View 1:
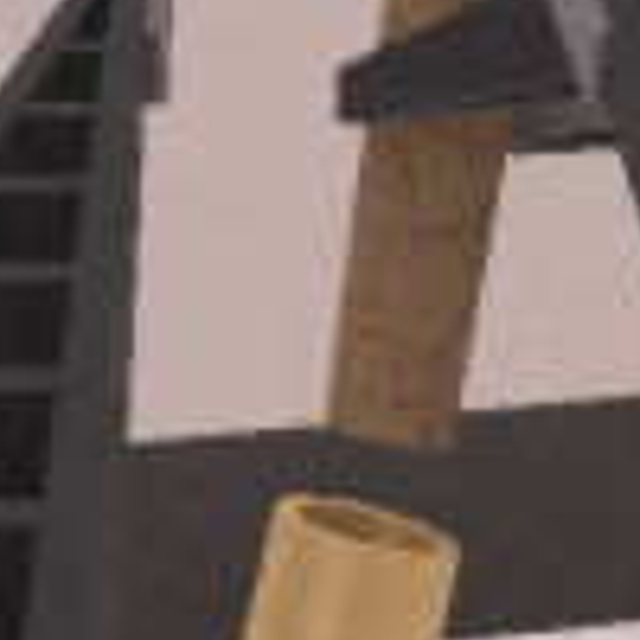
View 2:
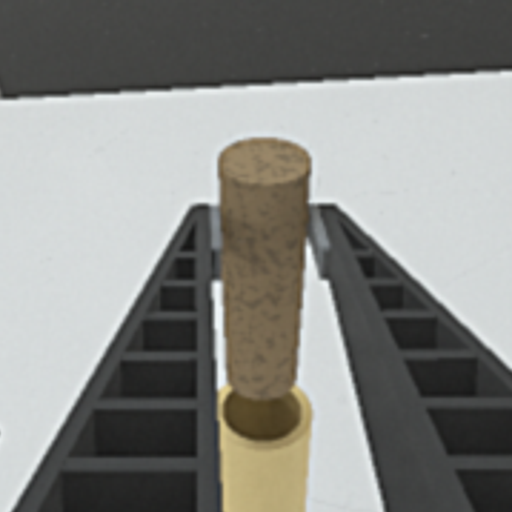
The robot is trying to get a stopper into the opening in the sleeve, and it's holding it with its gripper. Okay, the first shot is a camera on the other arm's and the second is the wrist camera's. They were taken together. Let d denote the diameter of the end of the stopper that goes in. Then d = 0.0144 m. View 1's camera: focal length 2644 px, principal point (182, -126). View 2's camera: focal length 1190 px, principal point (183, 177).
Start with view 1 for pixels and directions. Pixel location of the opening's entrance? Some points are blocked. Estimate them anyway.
(368, 527)
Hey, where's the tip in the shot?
(387, 436)
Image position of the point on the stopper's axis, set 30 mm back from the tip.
(435, 141)
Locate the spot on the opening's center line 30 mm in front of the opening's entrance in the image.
(436, 237)
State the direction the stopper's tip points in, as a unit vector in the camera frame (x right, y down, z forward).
[-0.17, 0.98, -0.09]
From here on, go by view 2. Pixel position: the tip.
(261, 375)
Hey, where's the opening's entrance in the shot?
(261, 410)
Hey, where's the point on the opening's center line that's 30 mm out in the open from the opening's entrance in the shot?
(266, 290)
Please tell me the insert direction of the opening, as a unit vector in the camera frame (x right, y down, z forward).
[0.01, 0.80, 0.60]
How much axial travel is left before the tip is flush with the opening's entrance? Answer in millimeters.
9.4 mm
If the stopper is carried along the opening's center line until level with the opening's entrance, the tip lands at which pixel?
(260, 410)
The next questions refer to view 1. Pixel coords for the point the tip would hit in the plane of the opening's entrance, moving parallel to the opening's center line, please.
(366, 527)
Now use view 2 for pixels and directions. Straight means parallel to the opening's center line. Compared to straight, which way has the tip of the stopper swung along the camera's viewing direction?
Toward the camera
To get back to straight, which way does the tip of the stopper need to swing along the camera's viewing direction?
Away from the camera
